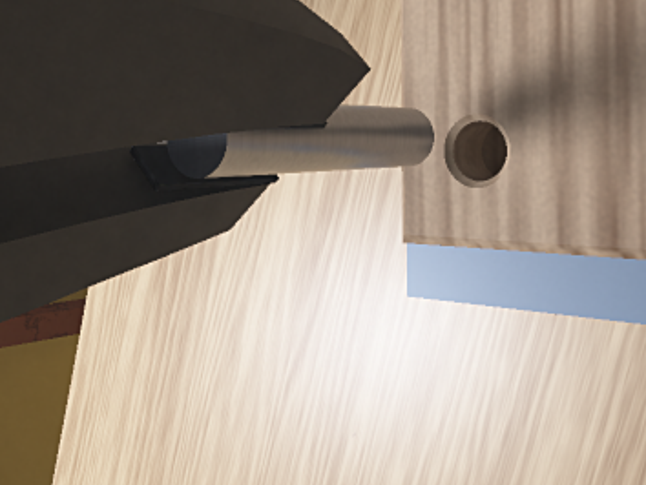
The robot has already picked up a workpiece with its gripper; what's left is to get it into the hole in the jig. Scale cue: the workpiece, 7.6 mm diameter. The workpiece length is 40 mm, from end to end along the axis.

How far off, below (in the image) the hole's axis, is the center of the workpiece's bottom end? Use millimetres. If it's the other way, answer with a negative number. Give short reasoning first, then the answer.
Tip at (407, 137), hole at (476, 150)
Gap along the axis ≈ 9.1 mm
Pushed straight in, it lands at (445, 138)
Its miss has a component of 11.9 px toward the top of the picture
Scale that way ≈ 7.47 px/mm
Offset = 11.9 / 7.47 = 1.6 mm
So: -1.6

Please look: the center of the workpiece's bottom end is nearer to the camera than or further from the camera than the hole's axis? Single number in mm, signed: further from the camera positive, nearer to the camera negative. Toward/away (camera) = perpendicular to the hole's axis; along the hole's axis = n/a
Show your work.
Tip at (407, 137), hole at (476, 150)
Gap along the axis ≈ 9.1 mm
Pushed straight in, it lands at (445, 138)
Its miss has a component of 31.3 px further from the camera
Scale that way ≈ 6.57 px/mm
Offset = 31.3 / 6.57 = 4.8 mm
So: 4.8

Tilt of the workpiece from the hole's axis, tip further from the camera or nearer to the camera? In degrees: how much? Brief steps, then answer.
Tip at (407, 137)
30 mm back along its center line: (261, 137)
If it were straight, that would be at (243, 131)
The difference has a component of 17.8 px nearer to the camera
At about 7.16 px/mm, that's 17.8 / 7.16 = 2.5 mm
Its tail end leans asin(2.5 / 30) = 5° that way, so its tip points further from the camera
So: Further, 5°

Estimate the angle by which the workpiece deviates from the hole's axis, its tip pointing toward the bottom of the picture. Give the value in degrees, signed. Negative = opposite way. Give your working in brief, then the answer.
Tip at (407, 137)
30 mm back along its center line: (261, 137)
If it were straight, that would be at (243, 131)
The difference has a component of 5.2 px toward the bottom of the picture
At about 9.89 px/mm, that's 5.2 / 9.89 = 0.5 mm
Its tail end leans asin(0.5 / 30) = 1° that way, so its tip points toward the top of the picture
So: -1
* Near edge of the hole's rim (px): (504, 151)
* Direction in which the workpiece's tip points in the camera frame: [0.59, 0.00, 0.81]
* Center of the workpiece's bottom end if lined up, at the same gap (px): (439, 150)
